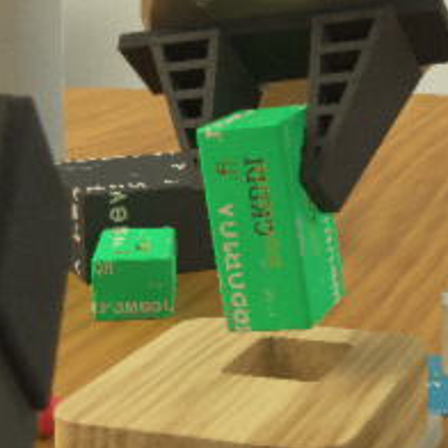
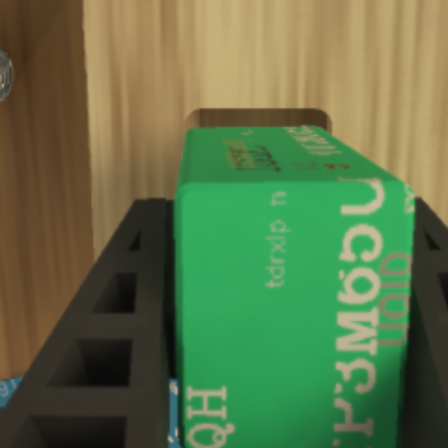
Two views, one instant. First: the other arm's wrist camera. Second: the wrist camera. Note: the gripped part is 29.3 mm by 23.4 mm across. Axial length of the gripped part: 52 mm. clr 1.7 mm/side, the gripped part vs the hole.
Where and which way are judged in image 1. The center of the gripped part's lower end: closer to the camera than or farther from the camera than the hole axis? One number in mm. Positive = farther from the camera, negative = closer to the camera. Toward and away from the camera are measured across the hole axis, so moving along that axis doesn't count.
0
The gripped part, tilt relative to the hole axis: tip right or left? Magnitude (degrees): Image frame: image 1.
right, 7°
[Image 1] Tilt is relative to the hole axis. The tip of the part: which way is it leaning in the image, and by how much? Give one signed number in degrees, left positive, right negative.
-7°
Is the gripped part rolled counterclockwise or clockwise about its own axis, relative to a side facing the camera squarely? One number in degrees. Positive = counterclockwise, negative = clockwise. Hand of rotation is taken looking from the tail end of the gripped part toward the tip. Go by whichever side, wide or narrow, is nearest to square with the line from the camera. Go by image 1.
-22
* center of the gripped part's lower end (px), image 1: [287, 313]
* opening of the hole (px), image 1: [288, 357]
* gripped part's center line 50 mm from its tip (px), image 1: [259, 124]
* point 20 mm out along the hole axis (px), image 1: [287, 283]
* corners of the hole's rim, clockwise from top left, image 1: [216, 372], [262, 335], [356, 344], [318, 383]
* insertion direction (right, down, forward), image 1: [0.02, 0.99, 0.11]
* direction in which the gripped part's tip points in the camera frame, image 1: [0.14, 0.98, 0.11]
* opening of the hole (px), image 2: [256, 195]
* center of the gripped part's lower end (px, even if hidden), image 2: [253, 211]
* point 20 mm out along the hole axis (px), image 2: [251, 225]
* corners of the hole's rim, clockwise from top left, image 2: [184, 108], [333, 108], [326, 281], [186, 275]
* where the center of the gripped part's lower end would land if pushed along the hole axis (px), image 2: [256, 195]
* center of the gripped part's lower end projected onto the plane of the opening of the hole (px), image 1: [288, 358]
